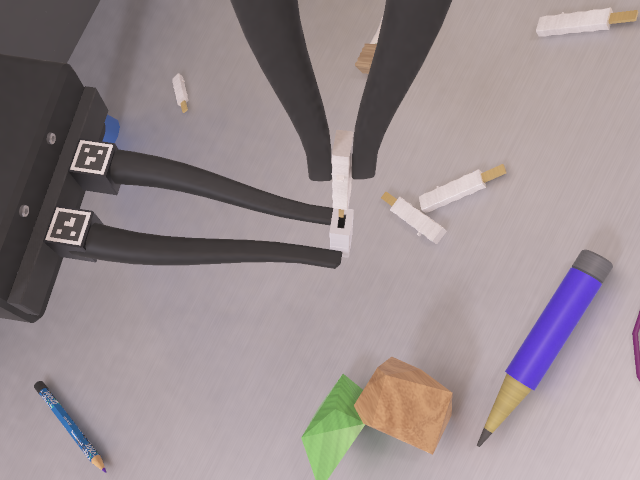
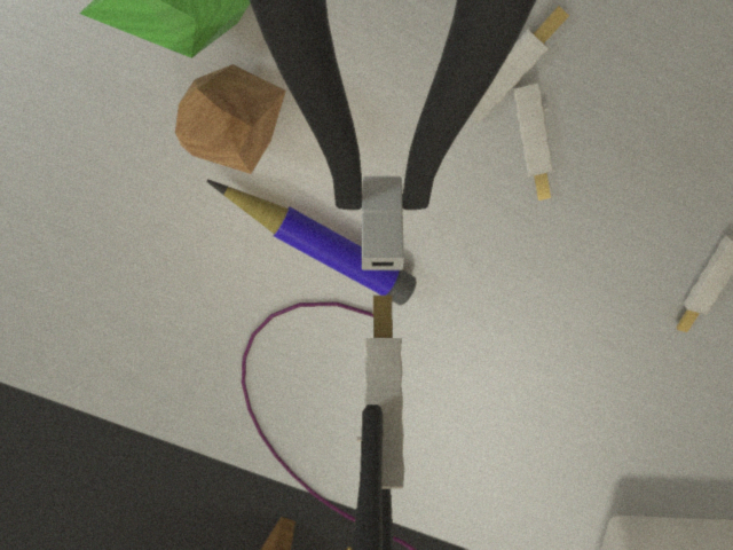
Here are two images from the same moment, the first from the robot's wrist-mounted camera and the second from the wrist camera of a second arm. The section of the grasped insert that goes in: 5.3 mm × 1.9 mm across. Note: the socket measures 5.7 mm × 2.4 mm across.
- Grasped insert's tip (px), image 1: (341, 211)
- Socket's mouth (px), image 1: (341, 221)
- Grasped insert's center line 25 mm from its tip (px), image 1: (342, 181)
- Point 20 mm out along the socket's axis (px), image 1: (342, 199)
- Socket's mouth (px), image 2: (382, 264)
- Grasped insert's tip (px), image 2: (382, 296)
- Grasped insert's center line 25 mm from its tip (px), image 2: (383, 384)
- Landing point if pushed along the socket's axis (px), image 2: (382, 264)
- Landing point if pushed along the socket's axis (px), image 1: (341, 221)
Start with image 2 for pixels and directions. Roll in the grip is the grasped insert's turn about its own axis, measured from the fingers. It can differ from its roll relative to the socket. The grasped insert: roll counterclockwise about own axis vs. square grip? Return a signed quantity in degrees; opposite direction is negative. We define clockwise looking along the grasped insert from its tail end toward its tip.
-11
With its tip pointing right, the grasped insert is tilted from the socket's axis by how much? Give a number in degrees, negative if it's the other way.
0
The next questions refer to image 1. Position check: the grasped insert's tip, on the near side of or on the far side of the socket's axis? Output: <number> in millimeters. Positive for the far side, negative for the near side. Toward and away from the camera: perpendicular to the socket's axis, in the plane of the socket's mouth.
0
